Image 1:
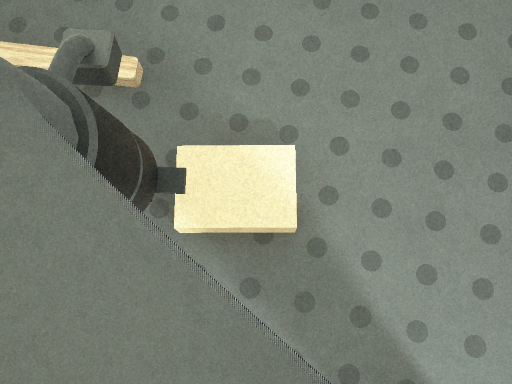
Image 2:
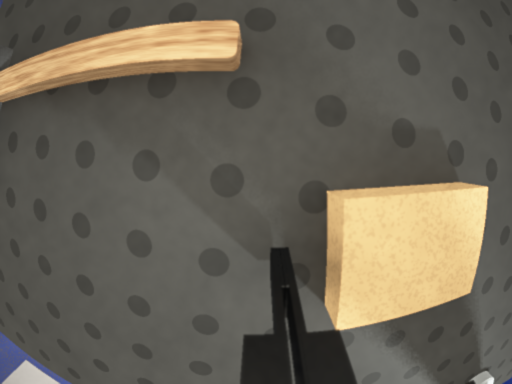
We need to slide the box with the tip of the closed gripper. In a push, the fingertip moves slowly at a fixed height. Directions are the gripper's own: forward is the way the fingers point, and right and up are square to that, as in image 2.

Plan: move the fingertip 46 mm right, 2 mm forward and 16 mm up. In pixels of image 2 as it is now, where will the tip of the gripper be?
[358, 231]

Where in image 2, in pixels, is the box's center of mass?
[413, 249]

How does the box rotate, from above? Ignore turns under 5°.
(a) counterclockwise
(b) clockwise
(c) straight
b
